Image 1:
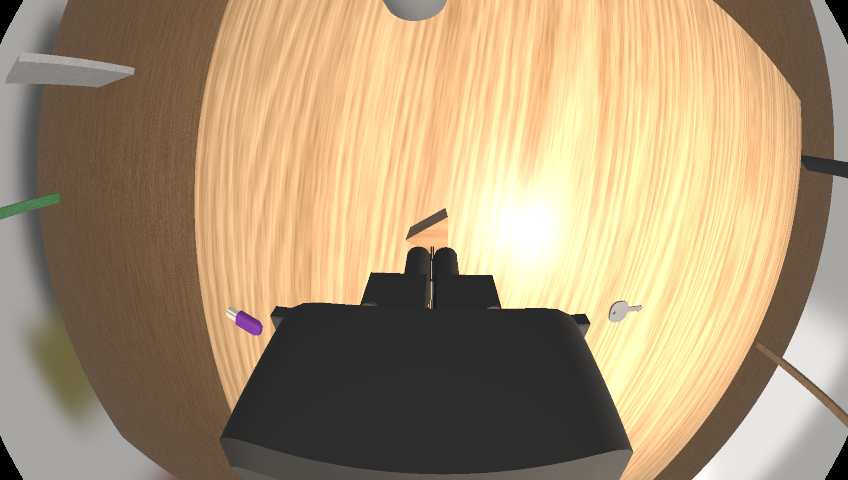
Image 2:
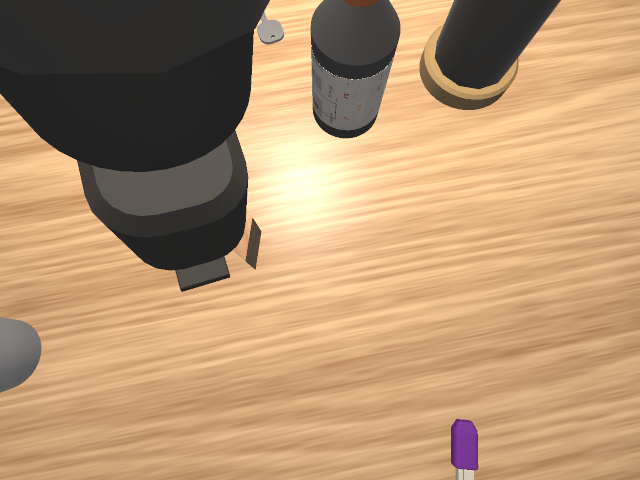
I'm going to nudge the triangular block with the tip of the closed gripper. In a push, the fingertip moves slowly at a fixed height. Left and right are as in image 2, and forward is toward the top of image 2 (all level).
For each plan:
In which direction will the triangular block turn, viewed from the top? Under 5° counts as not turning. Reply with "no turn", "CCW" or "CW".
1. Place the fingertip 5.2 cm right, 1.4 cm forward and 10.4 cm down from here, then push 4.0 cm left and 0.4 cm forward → CCW
